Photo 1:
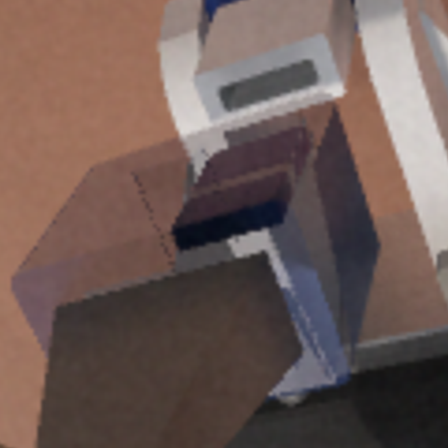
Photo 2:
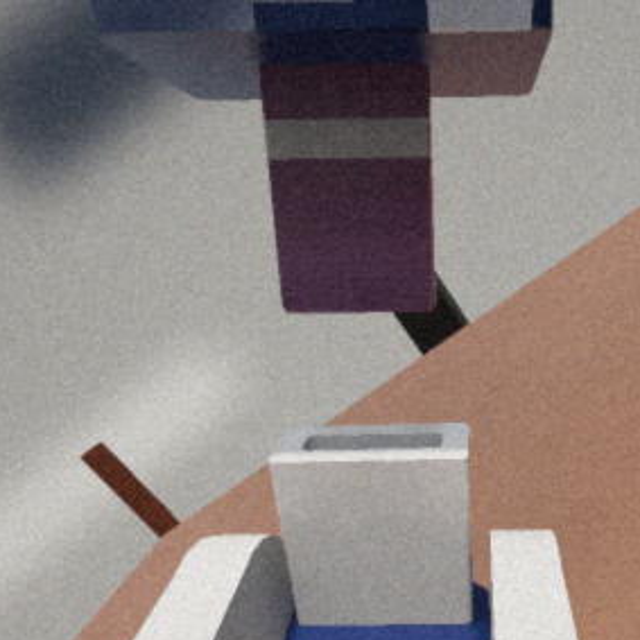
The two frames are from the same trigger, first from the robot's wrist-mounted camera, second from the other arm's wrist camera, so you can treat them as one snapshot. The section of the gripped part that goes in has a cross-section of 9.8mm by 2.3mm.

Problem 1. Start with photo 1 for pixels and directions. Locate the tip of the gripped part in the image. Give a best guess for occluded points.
(260, 150)

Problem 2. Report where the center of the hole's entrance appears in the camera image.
(267, 86)

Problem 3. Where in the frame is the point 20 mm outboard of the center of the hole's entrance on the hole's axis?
(237, 200)

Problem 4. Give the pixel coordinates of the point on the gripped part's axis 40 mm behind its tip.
(157, 373)

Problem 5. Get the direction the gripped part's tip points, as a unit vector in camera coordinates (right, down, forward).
[0.25, -0.63, 0.73]

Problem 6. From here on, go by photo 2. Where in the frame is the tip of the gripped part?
(360, 311)

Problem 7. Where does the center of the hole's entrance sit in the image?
(373, 441)

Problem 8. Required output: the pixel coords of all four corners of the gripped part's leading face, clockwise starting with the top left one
(285, 313), (293, 311), (432, 309), (430, 311)

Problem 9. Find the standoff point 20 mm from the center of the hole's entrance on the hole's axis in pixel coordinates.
(342, 130)

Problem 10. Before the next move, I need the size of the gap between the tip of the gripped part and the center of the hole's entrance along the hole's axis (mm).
9.7 mm

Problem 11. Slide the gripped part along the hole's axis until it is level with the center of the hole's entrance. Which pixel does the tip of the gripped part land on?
(374, 448)

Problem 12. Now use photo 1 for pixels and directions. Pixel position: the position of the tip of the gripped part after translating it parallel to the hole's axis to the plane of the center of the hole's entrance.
(274, 97)

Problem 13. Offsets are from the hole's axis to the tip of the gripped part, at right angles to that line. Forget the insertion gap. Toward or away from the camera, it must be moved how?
Toward the camera

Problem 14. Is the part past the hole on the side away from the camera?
Yes

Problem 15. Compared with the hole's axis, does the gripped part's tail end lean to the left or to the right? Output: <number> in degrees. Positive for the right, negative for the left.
-5

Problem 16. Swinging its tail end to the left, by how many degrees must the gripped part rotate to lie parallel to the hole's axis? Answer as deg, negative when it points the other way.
-5

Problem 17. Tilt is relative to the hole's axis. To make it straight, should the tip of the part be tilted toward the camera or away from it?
The tip should be tilted 8° toward the camera.

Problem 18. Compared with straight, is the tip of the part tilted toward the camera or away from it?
The tip is tilted 8° away from the camera.
